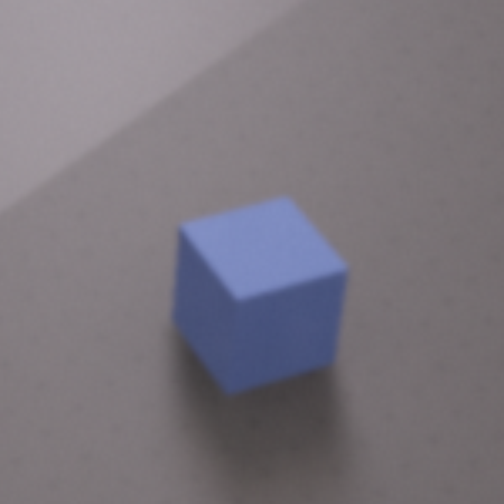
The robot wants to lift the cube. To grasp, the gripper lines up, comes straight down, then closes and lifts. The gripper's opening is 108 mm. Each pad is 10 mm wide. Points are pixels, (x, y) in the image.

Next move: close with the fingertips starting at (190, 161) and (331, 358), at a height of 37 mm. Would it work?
Yes.
